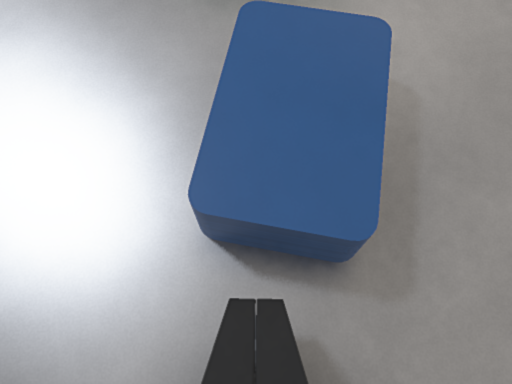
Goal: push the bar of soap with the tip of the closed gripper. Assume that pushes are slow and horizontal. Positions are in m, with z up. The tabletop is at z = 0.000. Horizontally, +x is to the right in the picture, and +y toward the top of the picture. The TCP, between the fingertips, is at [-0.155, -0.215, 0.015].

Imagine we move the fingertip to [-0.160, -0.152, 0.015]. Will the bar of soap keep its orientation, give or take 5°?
No

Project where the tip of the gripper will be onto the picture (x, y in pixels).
[241, 150]

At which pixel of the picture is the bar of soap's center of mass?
[296, 125]
